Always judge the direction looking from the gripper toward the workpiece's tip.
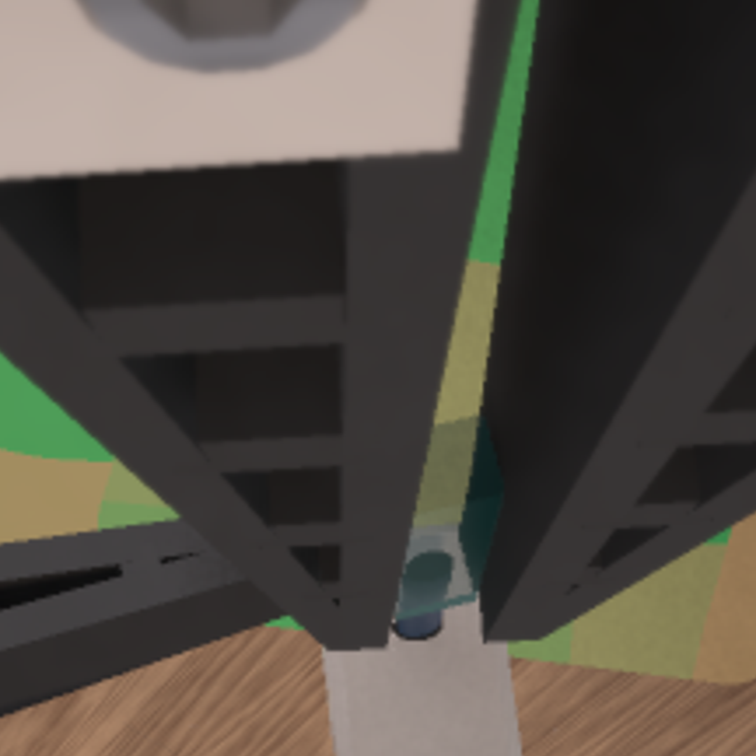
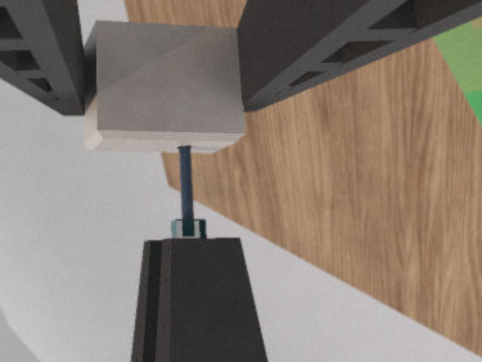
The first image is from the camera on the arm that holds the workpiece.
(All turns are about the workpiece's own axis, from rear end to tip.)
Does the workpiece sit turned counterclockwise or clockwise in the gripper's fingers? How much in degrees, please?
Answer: counterclockwise, 10.7°
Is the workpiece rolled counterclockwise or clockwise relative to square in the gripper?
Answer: counterclockwise
